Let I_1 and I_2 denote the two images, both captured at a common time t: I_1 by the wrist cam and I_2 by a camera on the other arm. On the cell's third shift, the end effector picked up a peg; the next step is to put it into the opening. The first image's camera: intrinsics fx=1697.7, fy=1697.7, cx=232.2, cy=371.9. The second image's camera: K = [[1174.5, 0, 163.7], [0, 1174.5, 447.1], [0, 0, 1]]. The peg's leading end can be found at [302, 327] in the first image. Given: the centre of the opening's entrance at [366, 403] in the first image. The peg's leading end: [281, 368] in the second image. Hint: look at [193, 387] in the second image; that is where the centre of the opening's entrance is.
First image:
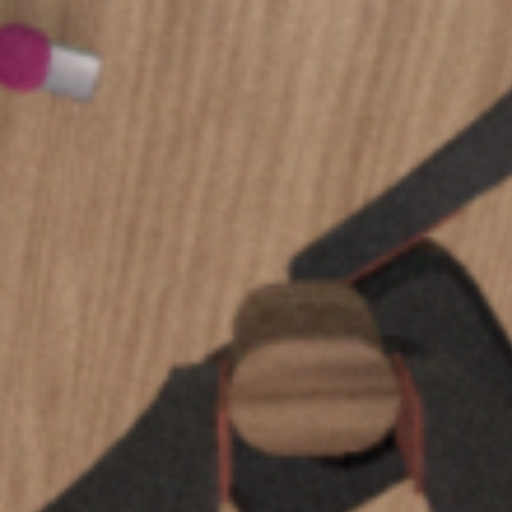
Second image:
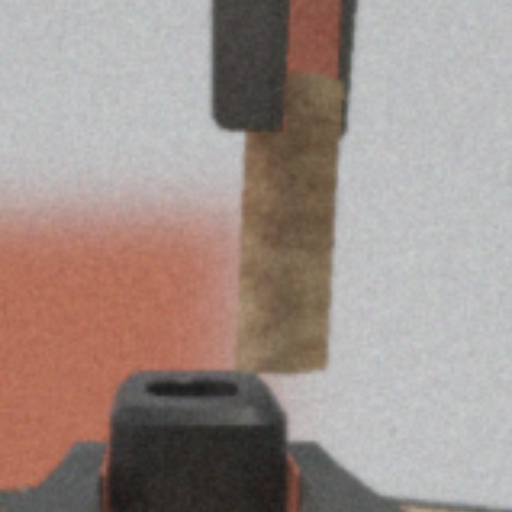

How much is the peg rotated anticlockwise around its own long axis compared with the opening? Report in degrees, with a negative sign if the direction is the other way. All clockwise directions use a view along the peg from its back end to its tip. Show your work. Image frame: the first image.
Across its tip, its midline runs from [233, 329] to [370, 324]
Matched to the opening, that would run from [244, 362] to [360, 291]
So it's rolled about 30° clockwise
Final answer: -30
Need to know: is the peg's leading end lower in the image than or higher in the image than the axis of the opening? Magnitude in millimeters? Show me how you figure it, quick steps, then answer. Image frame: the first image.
Tip at [302, 327], opening at [366, 403]
Gap along the axis ≈ 2.9 mm
Pushed straight in, it lands at [300, 323]
Its miss has a component of 80.7 px toward the top of the picture
Scale that way ≈ 7.16 px/mm
Offset = 80.7 / 7.16 = 11.3 mm
Final answer: higher, 11.3 mm
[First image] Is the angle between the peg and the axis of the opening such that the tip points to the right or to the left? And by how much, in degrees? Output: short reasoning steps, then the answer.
Tip at [302, 327]
30 mm back along its center line: [309, 371]
If it were straight, that would be at [316, 375]
The difference has a component of 7.5 px to the left
At about 8.55 px/mm, that's 7.5 / 8.55 = 0.9 mm
Its back end leans asin(0.9 / 30) = 2° that way, so its tip points to the right
Final answer: right, 2°
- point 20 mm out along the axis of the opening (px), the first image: [381, 440]
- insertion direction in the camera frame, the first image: [-0.02, -0.21, 0.98]
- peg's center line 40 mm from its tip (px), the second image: [293, 113]
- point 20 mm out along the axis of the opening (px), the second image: [193, 262]
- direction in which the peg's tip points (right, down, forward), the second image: [-0.03, 0.98, 0.18]
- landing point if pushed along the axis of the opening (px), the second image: [281, 386]
